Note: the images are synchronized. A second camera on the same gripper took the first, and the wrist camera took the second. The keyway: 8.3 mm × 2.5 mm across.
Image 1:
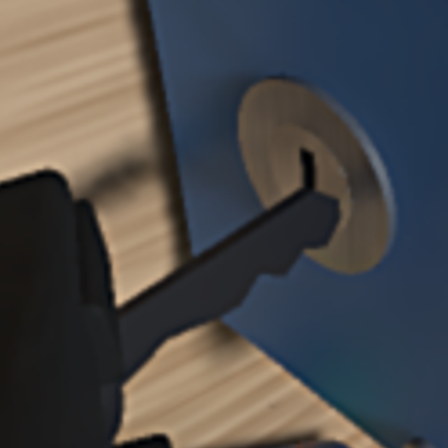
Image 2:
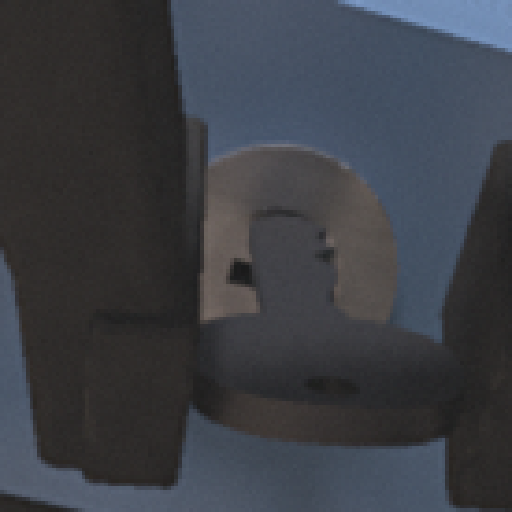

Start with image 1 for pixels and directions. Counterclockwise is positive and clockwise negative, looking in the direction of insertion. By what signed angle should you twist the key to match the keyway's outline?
-10°

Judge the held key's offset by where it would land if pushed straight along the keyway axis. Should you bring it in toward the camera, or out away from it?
Out away from it

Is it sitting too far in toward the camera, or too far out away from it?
Too far in toward the camera

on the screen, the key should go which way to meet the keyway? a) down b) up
b

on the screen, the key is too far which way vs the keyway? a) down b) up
a

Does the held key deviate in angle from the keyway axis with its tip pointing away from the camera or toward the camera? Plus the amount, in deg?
2° away

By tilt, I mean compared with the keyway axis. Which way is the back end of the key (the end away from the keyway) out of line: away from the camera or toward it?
Toward it
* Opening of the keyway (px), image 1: [309, 179]
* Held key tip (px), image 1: [334, 205]
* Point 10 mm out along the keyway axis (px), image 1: [244, 219]
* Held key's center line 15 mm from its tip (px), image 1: [235, 273]
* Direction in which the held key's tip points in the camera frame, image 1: [0.82, -0.48, 0.32]
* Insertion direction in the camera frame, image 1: [0.83, -0.47, 0.29]
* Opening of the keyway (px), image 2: [270, 280]
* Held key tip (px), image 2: [287, 227]
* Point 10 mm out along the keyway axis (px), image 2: [276, 315]
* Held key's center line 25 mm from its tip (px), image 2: [306, 307]
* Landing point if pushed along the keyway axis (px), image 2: [286, 221]
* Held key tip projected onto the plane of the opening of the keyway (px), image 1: [344, 198]

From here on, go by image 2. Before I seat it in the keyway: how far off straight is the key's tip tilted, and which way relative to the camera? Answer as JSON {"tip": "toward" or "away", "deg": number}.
{"tip": "away", "deg": 2}
